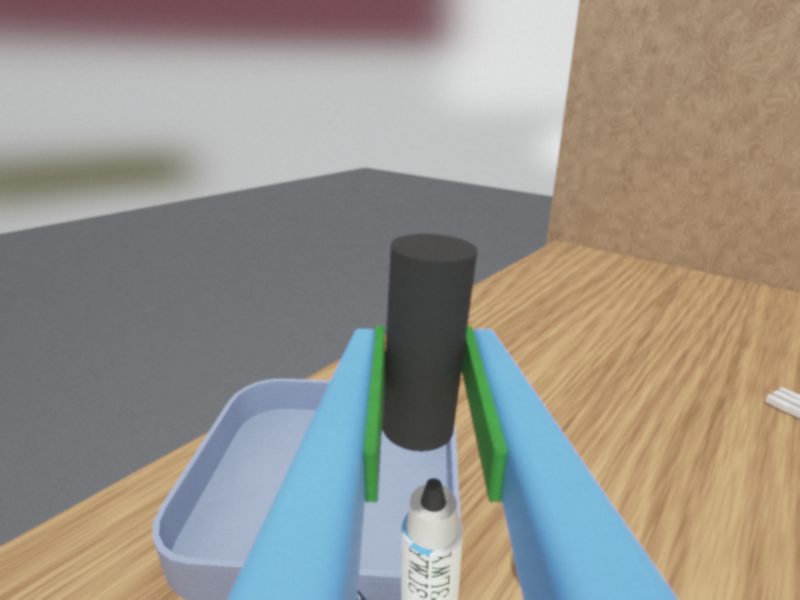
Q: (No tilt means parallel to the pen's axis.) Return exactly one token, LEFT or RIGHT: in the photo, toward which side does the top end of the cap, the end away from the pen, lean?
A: RIGHT

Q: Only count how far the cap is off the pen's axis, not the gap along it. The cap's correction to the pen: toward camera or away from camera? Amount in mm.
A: Toward camera, 1 mm.

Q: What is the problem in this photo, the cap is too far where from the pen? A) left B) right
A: A

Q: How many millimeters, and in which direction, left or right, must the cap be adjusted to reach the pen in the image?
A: 4 mm, right
